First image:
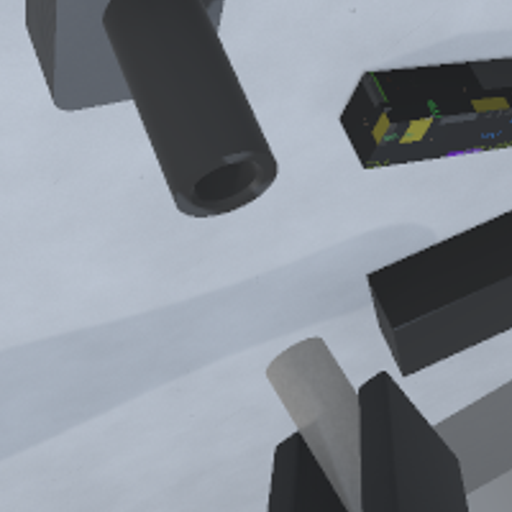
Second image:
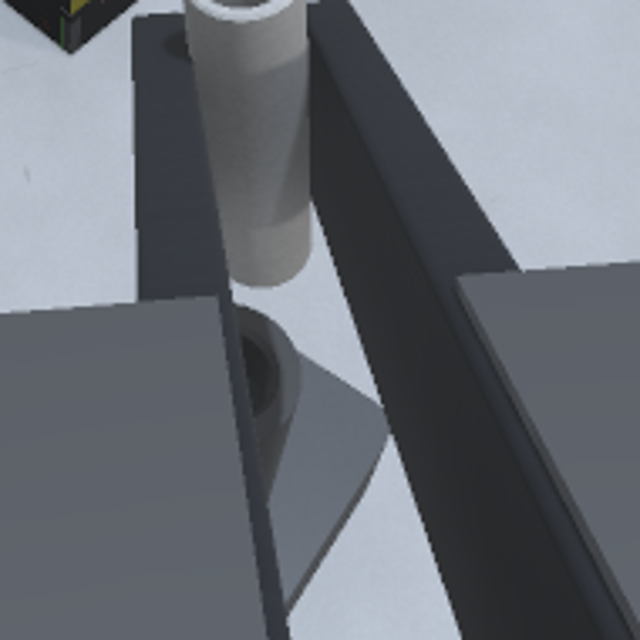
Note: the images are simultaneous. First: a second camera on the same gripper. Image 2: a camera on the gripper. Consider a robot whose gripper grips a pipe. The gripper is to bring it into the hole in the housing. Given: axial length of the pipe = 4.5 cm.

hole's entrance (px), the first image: (227, 185)
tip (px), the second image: (261, 243)
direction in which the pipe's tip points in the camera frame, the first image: [-0.52, -0.74, 0.43]

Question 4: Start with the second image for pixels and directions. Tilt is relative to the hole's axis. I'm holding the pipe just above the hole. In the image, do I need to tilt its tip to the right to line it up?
No

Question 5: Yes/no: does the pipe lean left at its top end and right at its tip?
yes
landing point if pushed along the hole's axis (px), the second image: (233, 376)
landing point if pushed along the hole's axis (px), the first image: (221, 187)

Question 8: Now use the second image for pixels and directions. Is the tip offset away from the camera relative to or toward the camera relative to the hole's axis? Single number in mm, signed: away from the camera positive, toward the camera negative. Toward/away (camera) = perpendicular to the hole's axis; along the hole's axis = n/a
-0.3
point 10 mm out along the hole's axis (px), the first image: (247, 232)
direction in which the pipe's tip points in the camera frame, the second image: [0.08, 0.65, 0.76]
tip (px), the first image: (294, 357)

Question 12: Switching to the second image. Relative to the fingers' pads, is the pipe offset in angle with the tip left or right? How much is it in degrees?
right, 2 deg

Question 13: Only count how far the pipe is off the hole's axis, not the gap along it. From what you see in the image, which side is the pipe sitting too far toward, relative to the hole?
The right

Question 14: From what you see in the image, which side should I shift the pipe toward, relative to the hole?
The left
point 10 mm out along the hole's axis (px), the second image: (233, 337)
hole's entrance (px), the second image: (226, 372)
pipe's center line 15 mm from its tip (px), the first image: (342, 435)
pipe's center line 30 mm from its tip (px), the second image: (249, 77)

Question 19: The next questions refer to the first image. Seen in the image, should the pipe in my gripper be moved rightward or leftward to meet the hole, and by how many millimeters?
Rightward, 1.1 mm

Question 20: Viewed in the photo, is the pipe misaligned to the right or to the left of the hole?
Left
